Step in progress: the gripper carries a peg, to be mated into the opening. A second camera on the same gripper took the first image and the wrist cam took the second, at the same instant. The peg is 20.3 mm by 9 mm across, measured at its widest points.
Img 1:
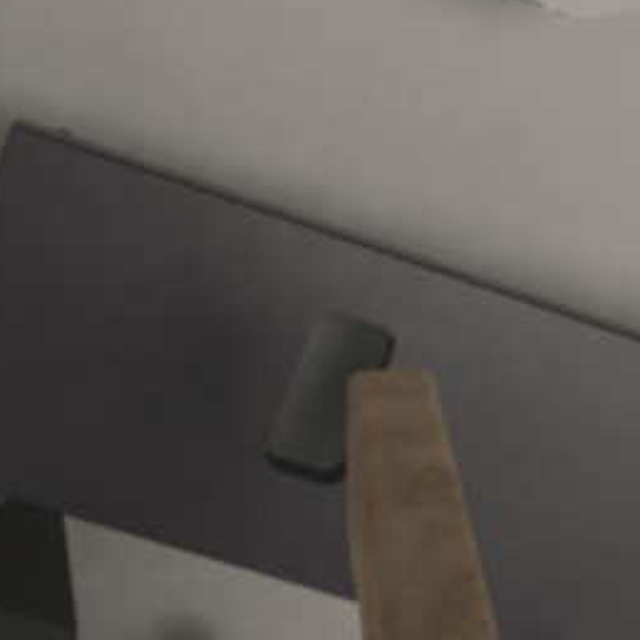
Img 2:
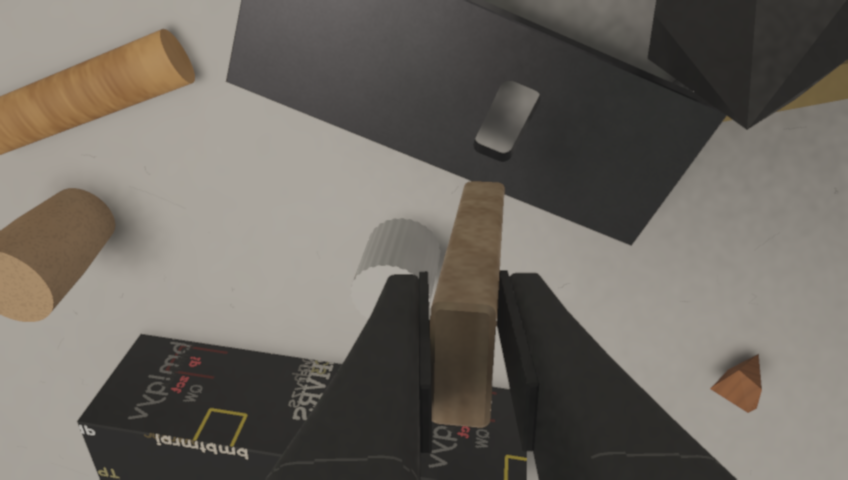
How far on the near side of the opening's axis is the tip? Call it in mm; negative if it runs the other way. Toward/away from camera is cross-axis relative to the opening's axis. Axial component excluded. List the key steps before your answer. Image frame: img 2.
Img 2: tip at [482, 224], opening at [505, 122]
Img 1: tip at [388, 449], opening at [330, 398]
Let g be the gap along the axis, d the offset away from img 2's camera, and s the offset to the right in img 2
s ≈ -3.0 mm
In img 2 it looks 22.8 mm out along the axis: 0.41 g + 0.91 d + 0.02 s = 22.8
In img 1 it looks 6.7 mm out along the axis: 0.32 g - 0.92 d - 0.24 s = 6.7
Solving: g = 39.6 mm, d = 7.3 mm
So: -7.3

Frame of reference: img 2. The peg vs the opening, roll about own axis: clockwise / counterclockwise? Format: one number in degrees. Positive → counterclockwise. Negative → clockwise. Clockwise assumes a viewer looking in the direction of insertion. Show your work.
Across its tip, its midline runs from [466, 223] to [498, 224]
Matched to the opening, that would run from [467, 217] to [497, 230]
So it's rolled about 22° counterclockwise
So: 22

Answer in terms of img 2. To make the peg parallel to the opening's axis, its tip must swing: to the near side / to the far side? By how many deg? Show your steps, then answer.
If it were straight, the peg would be seen about 34° from end-on
It's seen about 20° from end-on
Its back end leans 34 - 20 = 14° to the near side, so its tip points to the far side
So: near side, 14°

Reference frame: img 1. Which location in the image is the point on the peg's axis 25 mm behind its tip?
[417, 602]

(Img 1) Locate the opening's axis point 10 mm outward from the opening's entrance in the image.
[336, 424]

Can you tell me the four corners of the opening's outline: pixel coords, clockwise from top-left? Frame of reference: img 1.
[320, 305], [401, 332], [340, 490], [259, 465]

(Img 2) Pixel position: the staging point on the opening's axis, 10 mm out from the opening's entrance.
[504, 139]

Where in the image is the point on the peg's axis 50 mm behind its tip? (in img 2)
[465, 336]

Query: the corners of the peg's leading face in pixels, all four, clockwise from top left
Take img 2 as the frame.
[467, 183], [501, 185], [496, 262], [465, 260]

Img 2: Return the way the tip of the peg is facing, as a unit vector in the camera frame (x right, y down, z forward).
[0.13, -0.37, 0.92]

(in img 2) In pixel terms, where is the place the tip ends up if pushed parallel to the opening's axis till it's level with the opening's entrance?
[492, 146]

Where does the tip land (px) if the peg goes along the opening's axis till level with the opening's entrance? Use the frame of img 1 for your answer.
[355, 344]

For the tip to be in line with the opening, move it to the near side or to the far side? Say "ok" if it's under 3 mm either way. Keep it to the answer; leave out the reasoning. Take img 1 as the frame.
far side

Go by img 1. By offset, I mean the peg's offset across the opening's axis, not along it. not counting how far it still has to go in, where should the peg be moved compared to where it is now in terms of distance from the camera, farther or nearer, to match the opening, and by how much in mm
farther, 6.1 mm

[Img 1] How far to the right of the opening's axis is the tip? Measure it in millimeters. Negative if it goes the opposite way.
5.0

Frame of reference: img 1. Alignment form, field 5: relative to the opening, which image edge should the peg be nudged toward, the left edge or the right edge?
Left edge

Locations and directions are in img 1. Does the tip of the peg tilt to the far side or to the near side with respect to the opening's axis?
near side

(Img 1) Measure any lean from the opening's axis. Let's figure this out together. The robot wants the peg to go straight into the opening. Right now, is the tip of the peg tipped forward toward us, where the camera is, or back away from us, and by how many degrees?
Forward toward us, 13 degrees.
